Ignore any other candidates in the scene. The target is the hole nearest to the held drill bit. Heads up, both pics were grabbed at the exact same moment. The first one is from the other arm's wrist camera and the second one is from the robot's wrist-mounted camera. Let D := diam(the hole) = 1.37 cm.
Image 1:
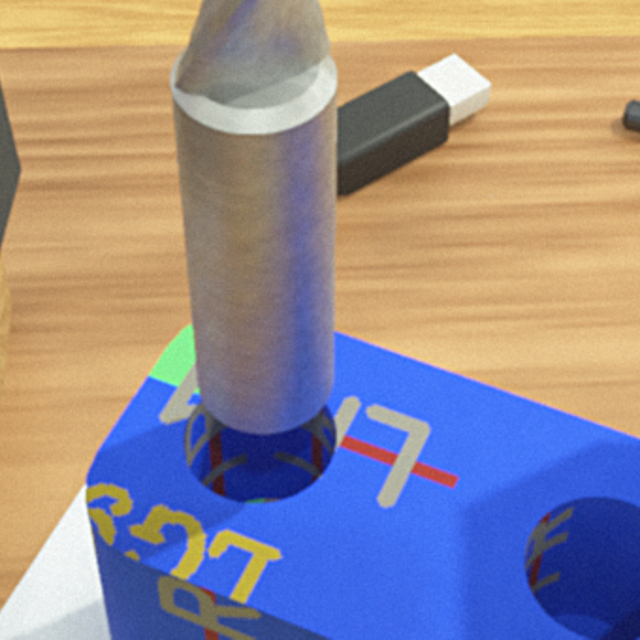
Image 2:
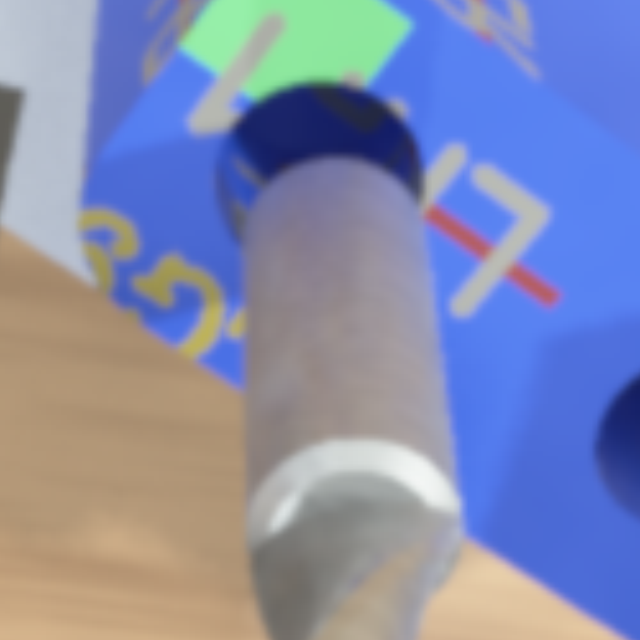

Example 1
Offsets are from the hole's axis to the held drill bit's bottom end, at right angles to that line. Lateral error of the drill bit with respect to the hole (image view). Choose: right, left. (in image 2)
Right
